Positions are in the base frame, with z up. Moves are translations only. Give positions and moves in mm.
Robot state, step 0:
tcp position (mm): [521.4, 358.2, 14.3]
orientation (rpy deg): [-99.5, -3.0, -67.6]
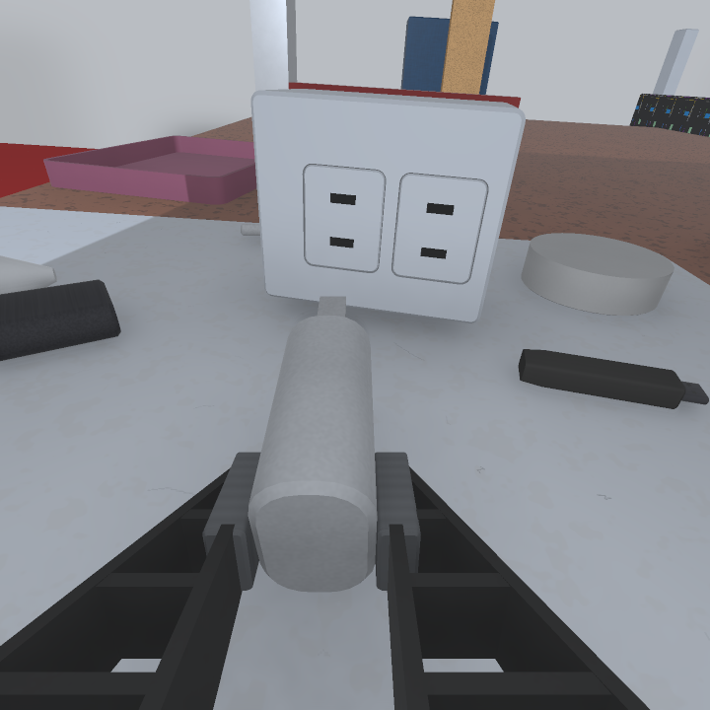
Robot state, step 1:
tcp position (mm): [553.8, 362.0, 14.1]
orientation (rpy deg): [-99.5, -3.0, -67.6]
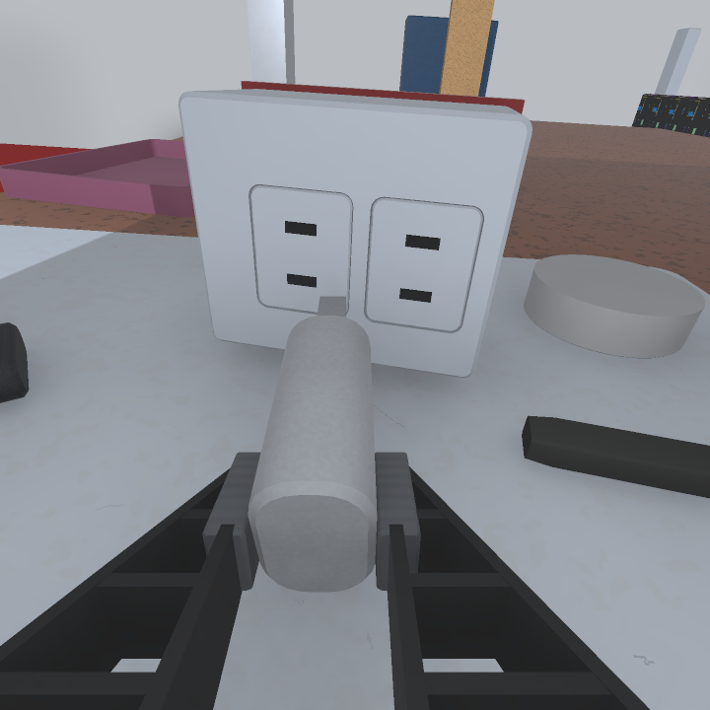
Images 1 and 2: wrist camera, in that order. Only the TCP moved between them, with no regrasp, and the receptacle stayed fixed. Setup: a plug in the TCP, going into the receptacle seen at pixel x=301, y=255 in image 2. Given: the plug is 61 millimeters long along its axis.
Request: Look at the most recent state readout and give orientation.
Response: [-99.5, -3.0, -67.6]
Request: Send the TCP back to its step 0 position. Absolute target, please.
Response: [521.4, 358.2, 14.3]
